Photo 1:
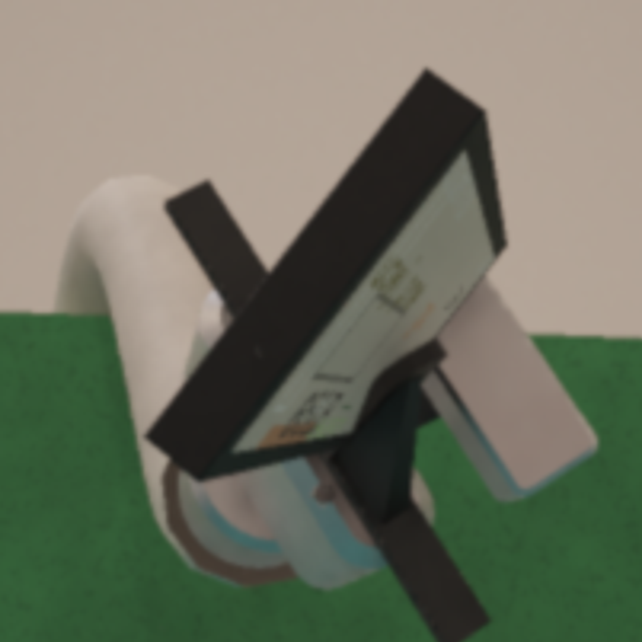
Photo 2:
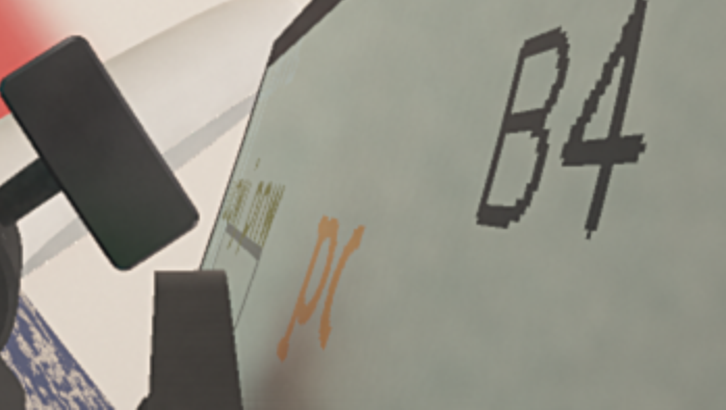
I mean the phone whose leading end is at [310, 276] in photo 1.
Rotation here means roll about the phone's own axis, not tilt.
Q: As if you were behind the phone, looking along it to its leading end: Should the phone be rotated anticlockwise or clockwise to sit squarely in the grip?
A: anticlockwise
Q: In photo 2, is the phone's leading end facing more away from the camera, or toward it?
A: away
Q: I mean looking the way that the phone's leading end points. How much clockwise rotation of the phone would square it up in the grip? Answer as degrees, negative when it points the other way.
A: -19
